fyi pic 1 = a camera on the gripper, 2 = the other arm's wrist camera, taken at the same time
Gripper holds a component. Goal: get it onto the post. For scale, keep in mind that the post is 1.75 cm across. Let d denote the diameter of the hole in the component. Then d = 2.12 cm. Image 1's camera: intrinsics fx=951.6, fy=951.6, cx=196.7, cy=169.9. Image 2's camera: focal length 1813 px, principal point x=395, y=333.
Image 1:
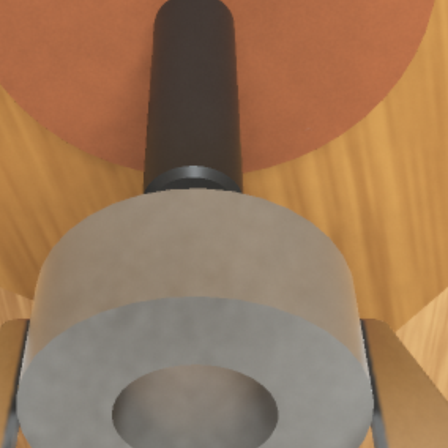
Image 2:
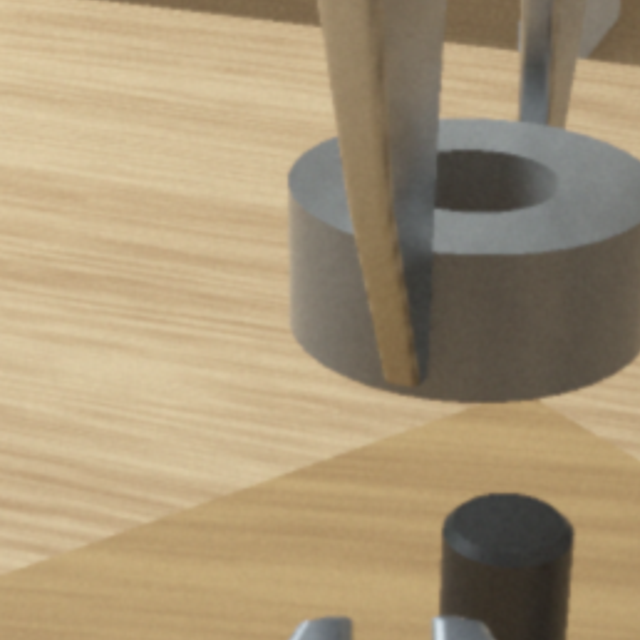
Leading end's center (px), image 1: x=195, y=306
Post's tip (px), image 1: x=193, y=210
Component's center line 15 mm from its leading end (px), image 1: x=195, y=393
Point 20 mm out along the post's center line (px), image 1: x=192, y=298
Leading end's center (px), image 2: x=468, y=319
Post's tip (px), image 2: x=509, y=521
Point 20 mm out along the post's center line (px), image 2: x=517, y=386
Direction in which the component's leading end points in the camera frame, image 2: [-0.02, 0.90, 0.44]
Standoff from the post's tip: 27.9 mm
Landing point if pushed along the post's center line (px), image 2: x=459, y=509
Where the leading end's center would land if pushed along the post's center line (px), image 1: x=195, y=179

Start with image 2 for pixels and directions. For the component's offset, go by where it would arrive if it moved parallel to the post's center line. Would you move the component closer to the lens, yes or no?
Yes

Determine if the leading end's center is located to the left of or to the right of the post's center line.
Left

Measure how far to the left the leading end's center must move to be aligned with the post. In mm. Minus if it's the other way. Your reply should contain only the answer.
-6.6

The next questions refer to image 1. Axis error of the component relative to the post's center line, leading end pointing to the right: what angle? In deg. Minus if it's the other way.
-0.1
